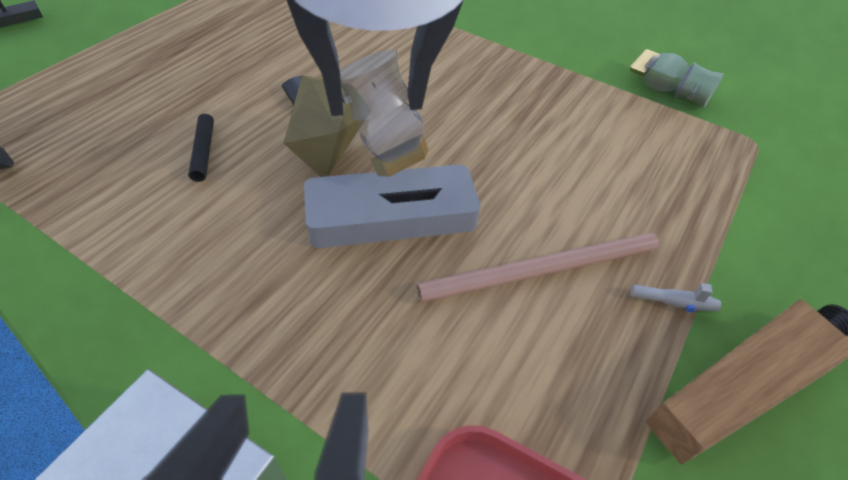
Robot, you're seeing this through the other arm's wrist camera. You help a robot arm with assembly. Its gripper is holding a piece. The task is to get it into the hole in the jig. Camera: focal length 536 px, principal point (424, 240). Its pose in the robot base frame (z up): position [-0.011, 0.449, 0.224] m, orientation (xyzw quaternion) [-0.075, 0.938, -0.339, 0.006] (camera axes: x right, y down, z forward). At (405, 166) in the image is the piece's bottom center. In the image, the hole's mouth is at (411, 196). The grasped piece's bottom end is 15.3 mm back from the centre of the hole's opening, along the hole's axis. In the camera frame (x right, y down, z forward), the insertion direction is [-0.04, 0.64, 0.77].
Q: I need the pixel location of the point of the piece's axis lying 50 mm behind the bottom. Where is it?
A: (370, 77)

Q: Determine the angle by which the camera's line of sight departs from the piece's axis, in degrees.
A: 62 degrees

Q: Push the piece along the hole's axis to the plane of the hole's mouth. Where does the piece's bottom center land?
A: (405, 186)

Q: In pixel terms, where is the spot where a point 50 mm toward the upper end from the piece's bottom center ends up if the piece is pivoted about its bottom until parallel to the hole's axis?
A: (407, 83)

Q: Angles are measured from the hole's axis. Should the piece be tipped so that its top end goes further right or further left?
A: right

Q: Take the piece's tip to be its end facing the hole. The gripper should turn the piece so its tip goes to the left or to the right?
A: So the tip goes to the left.

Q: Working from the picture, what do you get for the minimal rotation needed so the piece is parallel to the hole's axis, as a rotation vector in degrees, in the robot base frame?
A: [-9, -22, 0]

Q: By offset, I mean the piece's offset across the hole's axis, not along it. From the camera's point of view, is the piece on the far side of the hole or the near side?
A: The far side

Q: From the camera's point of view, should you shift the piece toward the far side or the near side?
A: The near side

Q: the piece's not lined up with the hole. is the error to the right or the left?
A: to the left

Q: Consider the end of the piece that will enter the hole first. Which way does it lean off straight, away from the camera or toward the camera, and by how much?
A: Toward the camera, 13°

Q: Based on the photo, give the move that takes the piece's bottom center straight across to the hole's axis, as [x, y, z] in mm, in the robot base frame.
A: [-4.6, 6.4, 0.0]

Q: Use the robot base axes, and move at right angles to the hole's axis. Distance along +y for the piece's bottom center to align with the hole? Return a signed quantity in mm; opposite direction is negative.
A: 6.4

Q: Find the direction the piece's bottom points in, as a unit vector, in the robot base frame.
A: [-0.37, 0.15, -0.92]

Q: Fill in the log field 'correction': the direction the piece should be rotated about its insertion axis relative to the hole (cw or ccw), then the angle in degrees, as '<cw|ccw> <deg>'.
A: cw 15
